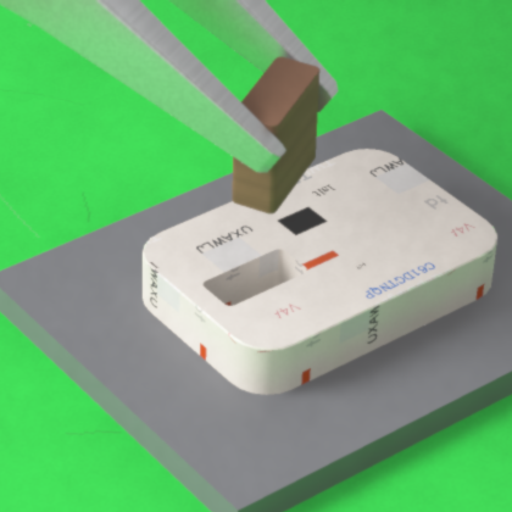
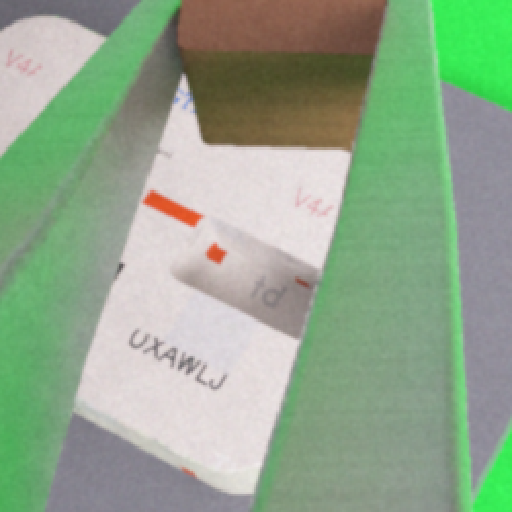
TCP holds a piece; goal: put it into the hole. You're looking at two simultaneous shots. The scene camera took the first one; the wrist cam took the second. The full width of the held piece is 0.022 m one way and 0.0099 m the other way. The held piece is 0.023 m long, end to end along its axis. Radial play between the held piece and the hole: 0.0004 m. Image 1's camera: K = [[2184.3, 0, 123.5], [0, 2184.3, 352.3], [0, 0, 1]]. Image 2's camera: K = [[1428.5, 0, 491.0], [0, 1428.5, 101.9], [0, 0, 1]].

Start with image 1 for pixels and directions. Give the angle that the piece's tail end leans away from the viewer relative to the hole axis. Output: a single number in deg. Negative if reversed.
-3
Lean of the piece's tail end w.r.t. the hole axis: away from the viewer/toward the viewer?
Toward
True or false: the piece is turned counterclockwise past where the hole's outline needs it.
True
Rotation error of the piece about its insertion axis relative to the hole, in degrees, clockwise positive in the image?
-27
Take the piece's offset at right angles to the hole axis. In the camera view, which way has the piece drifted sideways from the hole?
To the right
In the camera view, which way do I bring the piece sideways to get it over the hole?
To the left
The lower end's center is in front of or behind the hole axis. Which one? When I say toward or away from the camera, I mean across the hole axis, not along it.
In front
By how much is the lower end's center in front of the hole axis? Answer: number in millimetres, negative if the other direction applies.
12
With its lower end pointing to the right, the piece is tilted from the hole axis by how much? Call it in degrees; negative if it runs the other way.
1
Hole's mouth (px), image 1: [255, 277]
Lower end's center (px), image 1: [274, 178]
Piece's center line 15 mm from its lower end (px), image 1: [276, 120]
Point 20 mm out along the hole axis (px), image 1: [258, 204]
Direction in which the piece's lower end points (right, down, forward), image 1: [0.02, 0.73, 0.69]
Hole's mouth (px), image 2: [253, 276]
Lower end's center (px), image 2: [294, 112]
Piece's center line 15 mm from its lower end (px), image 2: [287, 49]
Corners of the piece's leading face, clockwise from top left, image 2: [207, 74], [386, 80], [384, 151], [199, 146]
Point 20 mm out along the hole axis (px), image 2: [231, 219]
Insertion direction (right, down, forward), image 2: [-0.01, 0.48, 0.88]
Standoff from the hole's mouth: 35 mm
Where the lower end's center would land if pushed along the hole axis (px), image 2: [323, 228]
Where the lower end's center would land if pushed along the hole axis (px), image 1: [267, 310]
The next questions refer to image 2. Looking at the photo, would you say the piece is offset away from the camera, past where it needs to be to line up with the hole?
Yes
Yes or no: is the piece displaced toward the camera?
No
